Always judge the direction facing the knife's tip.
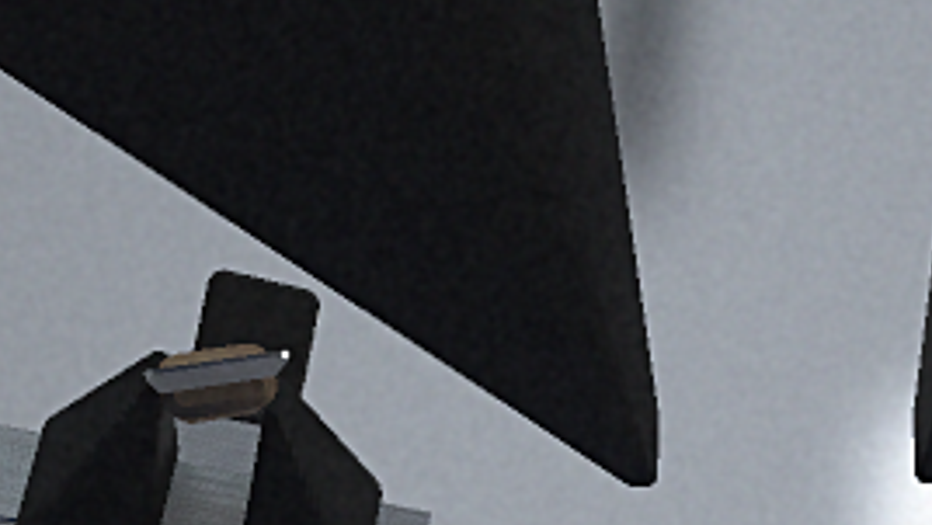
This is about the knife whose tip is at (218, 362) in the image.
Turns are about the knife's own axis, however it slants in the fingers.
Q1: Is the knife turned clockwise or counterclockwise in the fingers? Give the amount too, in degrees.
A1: Counterclockwise, 23°
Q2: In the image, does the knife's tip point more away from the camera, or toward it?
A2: Toward
